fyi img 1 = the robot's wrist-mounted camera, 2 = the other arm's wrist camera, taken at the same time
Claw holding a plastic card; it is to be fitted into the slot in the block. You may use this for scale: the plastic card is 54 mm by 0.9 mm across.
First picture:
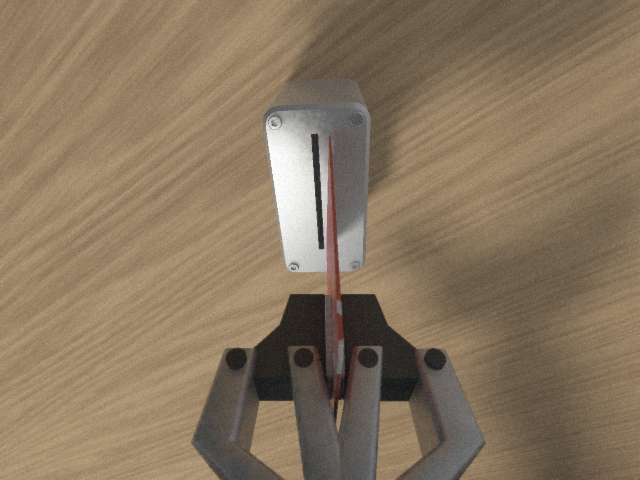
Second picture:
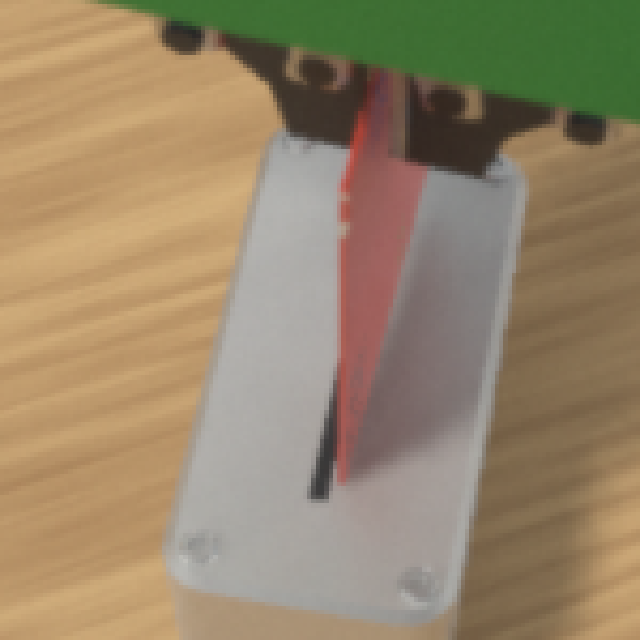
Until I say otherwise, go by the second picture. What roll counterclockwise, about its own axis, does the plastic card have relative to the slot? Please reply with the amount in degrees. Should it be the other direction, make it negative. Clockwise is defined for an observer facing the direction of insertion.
-3
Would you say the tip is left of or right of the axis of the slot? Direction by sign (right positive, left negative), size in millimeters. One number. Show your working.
Tip at (385, 317), slot at (353, 334)
Gap along the axis ≈ 3.1 mm
Pushed straight in, it lands at (385, 328)
Its miss has a component of 31.6 px right
Scale that way ≈ 6.76 px/mm
Offset = 31.6 / 6.76 = 4.7 mm
So: +4.7
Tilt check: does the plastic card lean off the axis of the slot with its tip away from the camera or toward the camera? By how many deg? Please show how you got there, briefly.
Tip at (385, 317)
30 mm back along its center line: (391, 222)
If it were straight, that would be at (390, 200)
The difference has a component of 20.9 px toward the camera
At about 6.27 px/mm, that's 20.9 / 6.27 = 3.3 mm
Its tail end leans asin(3.3 / 30) = 6° that way, so its tip points away from the camera
So: Away, 6°
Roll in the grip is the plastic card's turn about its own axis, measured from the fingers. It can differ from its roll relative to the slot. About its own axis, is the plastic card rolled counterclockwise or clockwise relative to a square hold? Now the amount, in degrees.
0°
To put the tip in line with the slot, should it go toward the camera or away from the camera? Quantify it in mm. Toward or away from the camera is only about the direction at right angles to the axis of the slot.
Toward, 1.1 mm
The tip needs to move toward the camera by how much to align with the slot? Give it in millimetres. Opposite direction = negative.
+1.1
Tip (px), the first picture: (328, 197)
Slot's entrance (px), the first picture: (318, 198)
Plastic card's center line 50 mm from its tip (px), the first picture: (331, 287)
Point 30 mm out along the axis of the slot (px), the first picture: (315, 236)
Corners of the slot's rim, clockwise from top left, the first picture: (310, 133), (318, 133), (324, 249), (318, 249)
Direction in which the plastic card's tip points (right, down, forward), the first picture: [0.00, -0.66, 0.75]
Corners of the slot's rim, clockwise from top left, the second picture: (377, 179), (395, 182), (326, 502), (307, 499)
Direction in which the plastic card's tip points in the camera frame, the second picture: [-0.04, 0.35, 0.93]
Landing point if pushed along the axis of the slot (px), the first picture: (328, 194)
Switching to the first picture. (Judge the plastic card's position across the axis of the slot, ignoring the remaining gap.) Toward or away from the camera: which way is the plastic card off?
Toward the camera
